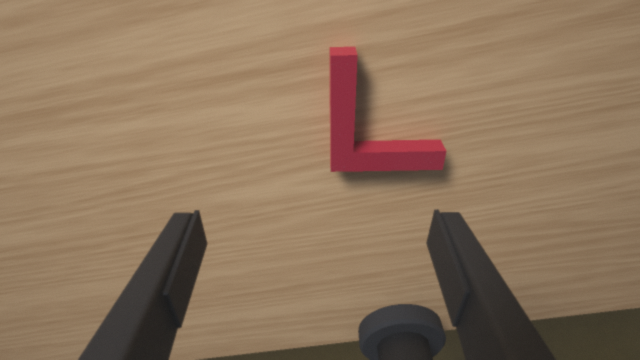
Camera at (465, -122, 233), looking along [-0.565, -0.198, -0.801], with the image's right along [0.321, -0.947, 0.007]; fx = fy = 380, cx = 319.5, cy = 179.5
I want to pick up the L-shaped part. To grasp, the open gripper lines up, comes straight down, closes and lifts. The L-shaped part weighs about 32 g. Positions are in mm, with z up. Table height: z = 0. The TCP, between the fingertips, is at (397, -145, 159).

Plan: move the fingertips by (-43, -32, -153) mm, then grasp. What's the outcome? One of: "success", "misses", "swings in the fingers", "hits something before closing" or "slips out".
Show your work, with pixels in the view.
Open fingertips: (296, 122) and (386, 122)
Their height above the table: 5 mm
Way in: clear.
The fingers overlap it by 10 mm from their tips.
Width at the pads: 15 mm
Once gripped, the pads press on it head-on.
Weight: about 32 g
Center of mass: (366, 132), 18 mm horizontally from the middle of where it's gripped
The pads can hold that.
Answer: success

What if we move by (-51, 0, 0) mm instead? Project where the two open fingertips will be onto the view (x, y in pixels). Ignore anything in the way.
(182, 328) and (358, 327)

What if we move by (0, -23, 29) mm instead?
(278, 344) and (555, 343)

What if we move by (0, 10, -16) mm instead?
(181, 182) and (386, 181)

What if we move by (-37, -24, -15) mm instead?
(263, 282) and (428, 281)

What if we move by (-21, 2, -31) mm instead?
(210, 206) and (378, 205)

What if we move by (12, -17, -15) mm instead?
(280, 175) and (489, 175)
